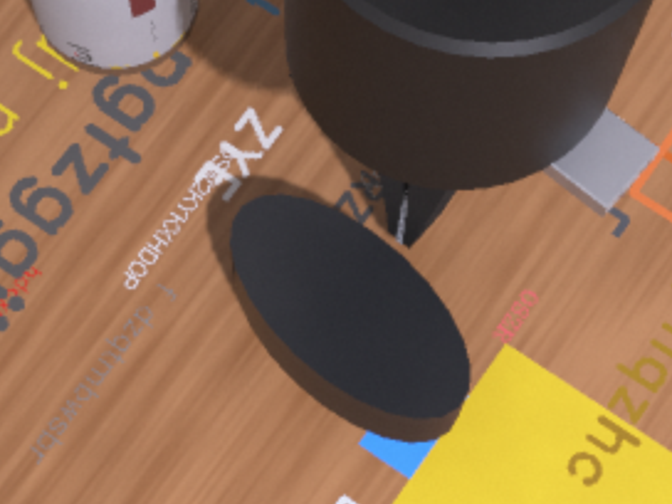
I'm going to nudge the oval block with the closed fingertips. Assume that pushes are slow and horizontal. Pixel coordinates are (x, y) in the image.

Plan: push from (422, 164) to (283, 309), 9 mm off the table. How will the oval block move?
It slides, and turns counterclockwise by about 40° (seen from above).
